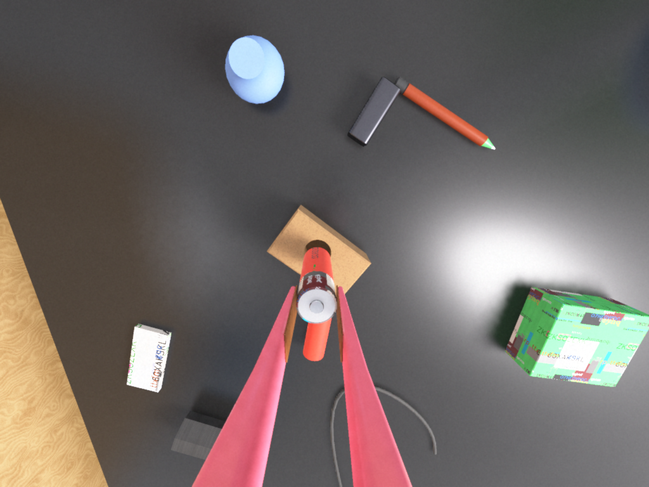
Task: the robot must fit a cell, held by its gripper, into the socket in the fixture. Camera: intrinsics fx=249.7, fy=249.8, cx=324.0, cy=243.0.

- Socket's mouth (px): (317, 253)
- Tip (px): (317, 259)
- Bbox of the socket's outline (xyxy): [303, 239, 331, 265]
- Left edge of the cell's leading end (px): (303, 258)
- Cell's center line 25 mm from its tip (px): (316, 272)
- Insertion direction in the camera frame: [0.00, -0.27, 0.96]
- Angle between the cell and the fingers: 1.4°
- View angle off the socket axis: 18.1°
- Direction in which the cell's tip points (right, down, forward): [-0.02, -0.27, 0.96]
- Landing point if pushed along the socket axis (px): (317, 255)

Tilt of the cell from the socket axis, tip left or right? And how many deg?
1.4° left

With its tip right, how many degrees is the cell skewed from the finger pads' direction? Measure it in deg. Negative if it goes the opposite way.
-1.4

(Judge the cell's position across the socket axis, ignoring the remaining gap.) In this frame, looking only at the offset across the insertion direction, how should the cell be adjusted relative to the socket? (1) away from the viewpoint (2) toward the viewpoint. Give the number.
2

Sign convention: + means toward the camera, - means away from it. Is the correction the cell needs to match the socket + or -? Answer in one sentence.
The correction is +.
